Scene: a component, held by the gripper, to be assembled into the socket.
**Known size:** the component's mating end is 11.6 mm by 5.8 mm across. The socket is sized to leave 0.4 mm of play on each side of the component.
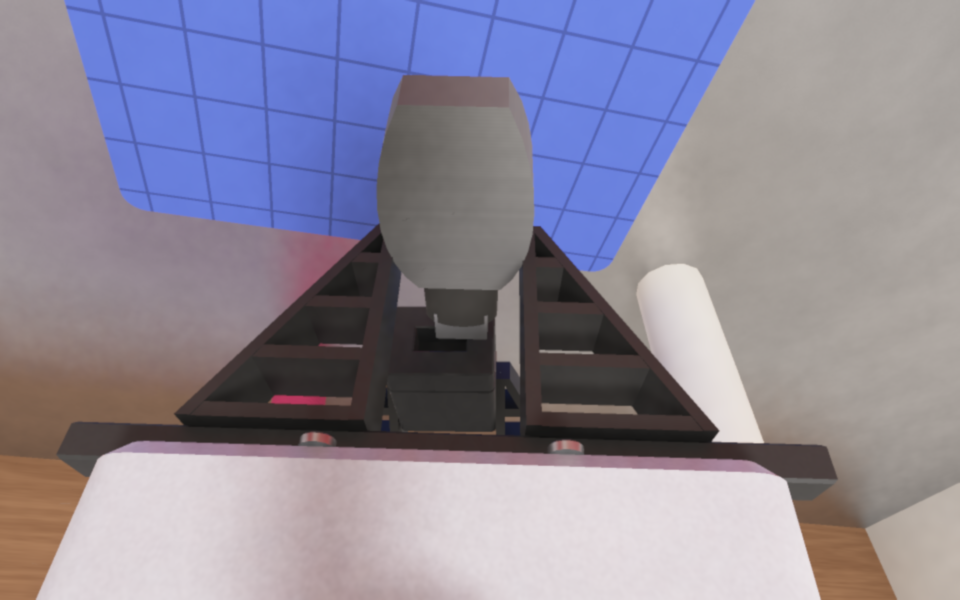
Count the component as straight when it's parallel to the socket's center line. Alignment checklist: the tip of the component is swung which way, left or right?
left

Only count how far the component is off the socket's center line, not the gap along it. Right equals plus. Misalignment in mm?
5.3 mm

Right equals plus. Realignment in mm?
-5.3 mm

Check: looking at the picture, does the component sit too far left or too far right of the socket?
Too far right
